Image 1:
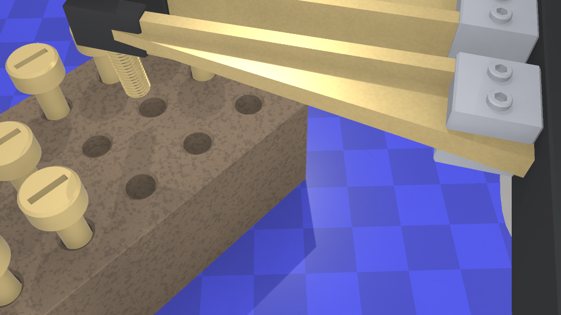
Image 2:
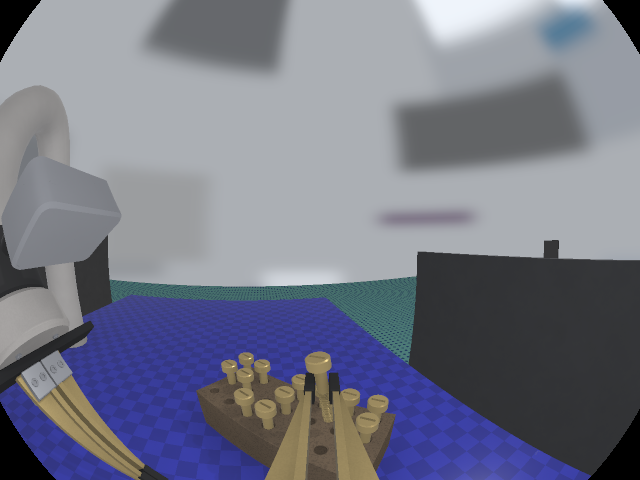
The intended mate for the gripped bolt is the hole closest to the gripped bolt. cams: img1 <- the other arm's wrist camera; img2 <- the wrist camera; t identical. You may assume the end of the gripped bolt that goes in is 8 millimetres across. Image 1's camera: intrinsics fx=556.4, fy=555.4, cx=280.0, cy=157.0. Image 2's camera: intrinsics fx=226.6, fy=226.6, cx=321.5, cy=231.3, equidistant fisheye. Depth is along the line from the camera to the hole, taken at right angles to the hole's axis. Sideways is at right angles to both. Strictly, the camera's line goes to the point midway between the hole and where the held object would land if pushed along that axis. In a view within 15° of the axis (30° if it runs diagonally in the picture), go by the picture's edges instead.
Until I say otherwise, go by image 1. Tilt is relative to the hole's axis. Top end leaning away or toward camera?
toward
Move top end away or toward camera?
away
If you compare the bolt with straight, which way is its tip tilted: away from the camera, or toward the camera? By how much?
Away from the camera, 7 degrees
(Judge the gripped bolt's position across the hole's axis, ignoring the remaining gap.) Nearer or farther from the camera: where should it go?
farther
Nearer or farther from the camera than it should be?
nearer
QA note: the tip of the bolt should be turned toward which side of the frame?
Left
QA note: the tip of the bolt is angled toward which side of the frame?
Right
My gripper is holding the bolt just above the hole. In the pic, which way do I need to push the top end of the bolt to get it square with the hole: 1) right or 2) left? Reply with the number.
1
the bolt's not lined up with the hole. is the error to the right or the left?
to the left
